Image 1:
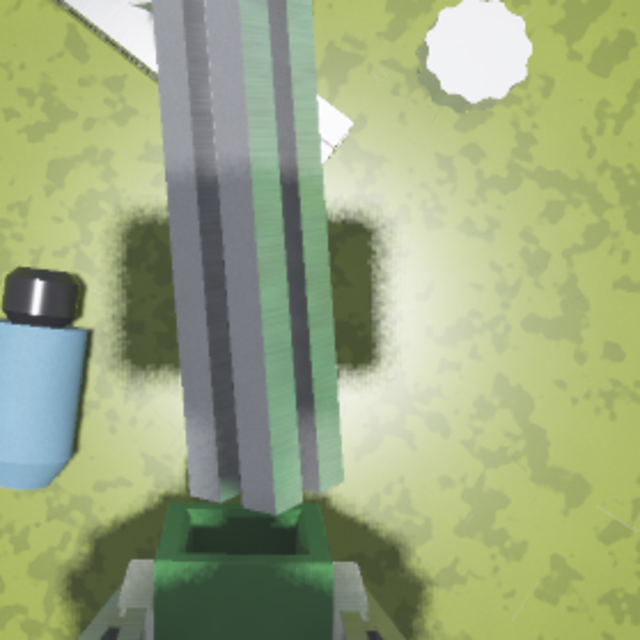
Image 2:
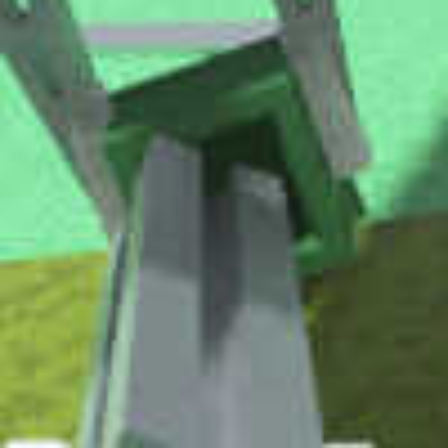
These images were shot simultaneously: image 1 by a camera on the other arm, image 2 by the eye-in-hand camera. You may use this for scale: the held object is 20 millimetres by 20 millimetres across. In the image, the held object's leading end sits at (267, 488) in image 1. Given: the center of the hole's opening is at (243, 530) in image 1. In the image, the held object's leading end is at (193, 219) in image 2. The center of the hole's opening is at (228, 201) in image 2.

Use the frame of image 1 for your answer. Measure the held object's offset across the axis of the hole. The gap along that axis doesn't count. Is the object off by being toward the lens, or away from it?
Toward the lens, 1.6 mm.
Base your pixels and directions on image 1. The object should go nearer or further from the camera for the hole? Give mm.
Further, 1.6 mm.
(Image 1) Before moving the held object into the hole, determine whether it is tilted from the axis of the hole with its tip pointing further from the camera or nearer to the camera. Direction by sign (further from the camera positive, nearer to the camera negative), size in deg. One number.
0
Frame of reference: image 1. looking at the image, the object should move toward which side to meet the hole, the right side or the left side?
the left side
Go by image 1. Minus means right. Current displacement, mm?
-4.3 mm
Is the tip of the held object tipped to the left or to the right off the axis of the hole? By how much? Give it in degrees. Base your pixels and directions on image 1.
5° right
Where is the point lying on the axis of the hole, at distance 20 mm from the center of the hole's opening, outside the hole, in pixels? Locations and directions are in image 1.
(244, 422)
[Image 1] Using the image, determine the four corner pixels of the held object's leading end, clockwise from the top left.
(190, 495), (260, 465), (344, 481), (276, 515)
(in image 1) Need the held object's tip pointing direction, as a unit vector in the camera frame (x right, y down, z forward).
[0.07, 1.00, 0.06]
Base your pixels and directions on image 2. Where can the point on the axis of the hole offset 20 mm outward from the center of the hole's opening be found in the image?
(220, 247)
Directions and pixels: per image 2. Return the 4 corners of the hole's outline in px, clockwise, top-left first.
(141, 161), (268, 117), (316, 242), (189, 285)
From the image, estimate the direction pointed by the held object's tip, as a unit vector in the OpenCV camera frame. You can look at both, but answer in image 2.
[0.00, -0.09, 1.00]
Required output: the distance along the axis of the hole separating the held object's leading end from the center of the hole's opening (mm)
8.4
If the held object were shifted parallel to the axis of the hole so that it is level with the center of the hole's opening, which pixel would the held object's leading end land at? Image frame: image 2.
(198, 200)
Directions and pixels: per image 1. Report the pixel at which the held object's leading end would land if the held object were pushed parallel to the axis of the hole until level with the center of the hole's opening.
(267, 533)
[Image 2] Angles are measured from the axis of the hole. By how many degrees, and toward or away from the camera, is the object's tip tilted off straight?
3 degrees, away from the camera.
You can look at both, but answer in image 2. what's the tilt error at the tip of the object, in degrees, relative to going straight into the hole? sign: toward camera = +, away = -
-3°
